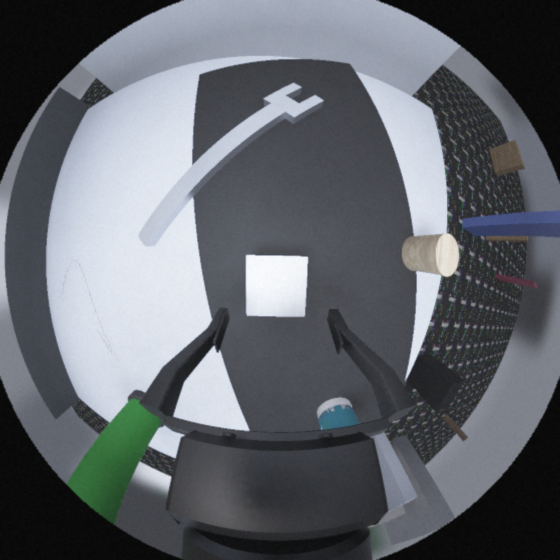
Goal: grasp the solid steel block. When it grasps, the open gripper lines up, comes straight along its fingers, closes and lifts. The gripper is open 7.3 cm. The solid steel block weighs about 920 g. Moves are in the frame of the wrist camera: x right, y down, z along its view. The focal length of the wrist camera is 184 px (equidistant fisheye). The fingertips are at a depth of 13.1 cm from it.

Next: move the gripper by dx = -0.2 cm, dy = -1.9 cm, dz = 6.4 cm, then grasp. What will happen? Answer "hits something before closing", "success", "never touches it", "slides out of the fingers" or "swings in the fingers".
success

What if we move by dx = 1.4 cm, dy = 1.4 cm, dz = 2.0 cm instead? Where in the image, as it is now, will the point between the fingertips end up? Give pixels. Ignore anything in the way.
(295, 326)

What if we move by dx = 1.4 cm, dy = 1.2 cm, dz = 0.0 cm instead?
(297, 331)

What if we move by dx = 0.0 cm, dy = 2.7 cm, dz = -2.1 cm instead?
(278, 361)

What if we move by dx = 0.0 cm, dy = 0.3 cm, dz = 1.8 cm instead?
(278, 314)

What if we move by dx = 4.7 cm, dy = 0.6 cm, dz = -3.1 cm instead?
(357, 332)

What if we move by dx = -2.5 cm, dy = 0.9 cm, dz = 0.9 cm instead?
(246, 323)

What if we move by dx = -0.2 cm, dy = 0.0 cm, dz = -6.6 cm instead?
(272, 347)

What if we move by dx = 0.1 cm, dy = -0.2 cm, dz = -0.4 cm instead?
(279, 312)
